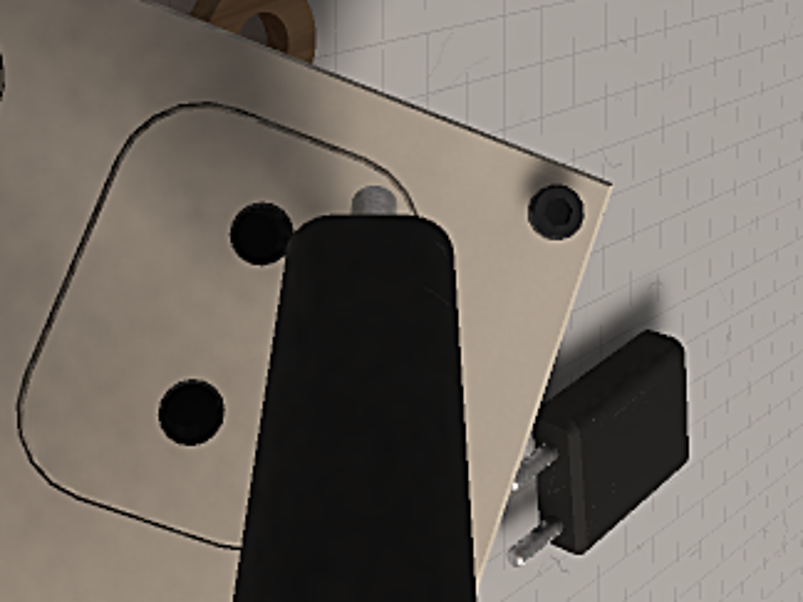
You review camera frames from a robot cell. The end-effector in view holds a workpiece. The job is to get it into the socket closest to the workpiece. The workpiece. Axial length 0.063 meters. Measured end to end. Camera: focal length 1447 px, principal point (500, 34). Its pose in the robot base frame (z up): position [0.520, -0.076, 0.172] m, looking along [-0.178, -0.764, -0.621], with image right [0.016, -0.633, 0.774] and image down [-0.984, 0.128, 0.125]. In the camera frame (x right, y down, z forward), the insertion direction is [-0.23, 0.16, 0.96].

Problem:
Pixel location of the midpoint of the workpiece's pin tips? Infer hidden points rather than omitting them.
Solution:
(374, 292)
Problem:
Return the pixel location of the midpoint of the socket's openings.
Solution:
(227, 321)
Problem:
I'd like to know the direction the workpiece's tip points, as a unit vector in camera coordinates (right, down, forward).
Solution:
[-0.06, -0.36, 0.93]
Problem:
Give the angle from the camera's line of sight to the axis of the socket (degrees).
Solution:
3
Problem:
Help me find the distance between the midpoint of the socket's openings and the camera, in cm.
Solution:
15.3 cm
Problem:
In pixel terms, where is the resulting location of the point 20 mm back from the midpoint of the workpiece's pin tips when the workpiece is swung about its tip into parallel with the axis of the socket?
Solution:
(408, 294)
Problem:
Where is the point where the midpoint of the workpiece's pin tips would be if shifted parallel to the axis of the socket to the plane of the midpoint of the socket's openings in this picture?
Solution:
(356, 291)
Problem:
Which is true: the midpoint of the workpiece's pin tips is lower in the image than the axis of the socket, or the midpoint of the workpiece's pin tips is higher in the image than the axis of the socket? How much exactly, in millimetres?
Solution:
3.0 mm higher
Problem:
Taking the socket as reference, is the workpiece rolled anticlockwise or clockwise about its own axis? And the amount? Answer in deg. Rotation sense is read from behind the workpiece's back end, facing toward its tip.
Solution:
23° anticlockwise
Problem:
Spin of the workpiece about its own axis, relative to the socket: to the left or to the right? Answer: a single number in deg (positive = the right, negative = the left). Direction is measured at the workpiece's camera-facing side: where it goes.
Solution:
-23
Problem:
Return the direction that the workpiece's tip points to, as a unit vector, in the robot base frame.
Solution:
[0.18, -0.72, -0.67]
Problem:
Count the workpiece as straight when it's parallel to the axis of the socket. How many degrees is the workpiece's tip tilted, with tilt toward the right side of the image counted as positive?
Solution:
8°
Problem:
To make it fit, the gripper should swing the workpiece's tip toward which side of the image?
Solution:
Left
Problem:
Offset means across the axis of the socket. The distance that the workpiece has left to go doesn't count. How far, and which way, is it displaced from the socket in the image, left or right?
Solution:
13.2 mm right
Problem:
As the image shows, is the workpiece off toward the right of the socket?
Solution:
Yes
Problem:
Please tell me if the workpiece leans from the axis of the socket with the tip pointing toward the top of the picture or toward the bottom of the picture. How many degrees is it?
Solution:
30° up
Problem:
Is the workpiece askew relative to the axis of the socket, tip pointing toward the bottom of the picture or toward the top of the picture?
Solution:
Up
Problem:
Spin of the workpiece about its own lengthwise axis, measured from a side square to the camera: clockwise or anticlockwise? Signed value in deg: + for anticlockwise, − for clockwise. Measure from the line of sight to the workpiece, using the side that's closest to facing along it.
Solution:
+2
